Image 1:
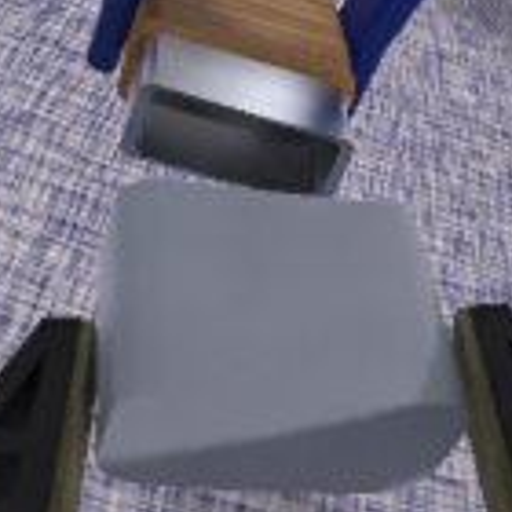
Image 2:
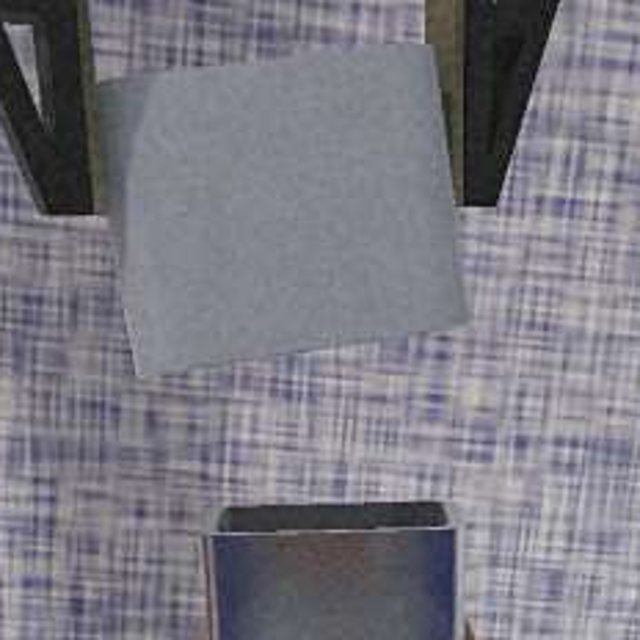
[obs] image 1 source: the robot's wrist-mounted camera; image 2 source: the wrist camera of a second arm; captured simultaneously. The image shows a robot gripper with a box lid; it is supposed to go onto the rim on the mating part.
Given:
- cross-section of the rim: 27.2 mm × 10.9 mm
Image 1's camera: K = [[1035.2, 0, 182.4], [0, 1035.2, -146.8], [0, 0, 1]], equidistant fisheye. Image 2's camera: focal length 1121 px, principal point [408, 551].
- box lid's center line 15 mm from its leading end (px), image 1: [273, 355]
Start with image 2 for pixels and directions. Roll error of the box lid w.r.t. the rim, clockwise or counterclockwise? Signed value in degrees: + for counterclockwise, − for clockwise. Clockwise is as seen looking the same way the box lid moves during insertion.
+5
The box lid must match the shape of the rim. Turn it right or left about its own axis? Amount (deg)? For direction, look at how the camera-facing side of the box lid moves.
5 degrees left
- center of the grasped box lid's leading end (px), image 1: [258, 243]
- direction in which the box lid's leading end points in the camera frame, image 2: [0.15, 0.97, 0.19]
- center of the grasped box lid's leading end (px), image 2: [304, 352]
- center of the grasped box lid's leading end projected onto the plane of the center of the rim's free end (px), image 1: [255, 155]
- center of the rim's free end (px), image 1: [237, 149]
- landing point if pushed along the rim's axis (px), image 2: [310, 516]
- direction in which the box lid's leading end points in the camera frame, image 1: [-0.04, -0.45, 0.89]
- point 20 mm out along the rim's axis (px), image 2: [327, 324]
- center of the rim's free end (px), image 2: [333, 516]
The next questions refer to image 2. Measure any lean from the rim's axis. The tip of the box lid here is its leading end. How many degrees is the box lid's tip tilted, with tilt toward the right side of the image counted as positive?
8°
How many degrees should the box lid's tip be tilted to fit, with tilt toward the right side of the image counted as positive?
-8°
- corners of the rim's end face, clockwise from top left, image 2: [208, 505], [455, 498], [467, 528], [197, 535]
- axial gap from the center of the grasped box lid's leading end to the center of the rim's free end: 17 mm
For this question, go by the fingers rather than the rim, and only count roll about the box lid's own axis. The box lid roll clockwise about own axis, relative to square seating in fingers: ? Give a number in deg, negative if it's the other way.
+16
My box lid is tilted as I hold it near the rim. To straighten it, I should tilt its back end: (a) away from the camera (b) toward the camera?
b
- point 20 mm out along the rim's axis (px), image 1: [237, 252]
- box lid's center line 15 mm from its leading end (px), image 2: [279, 198]
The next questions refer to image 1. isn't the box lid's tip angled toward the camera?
yes
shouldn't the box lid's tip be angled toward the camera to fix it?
no
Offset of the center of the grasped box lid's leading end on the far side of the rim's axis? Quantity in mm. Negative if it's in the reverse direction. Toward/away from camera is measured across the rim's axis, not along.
+1
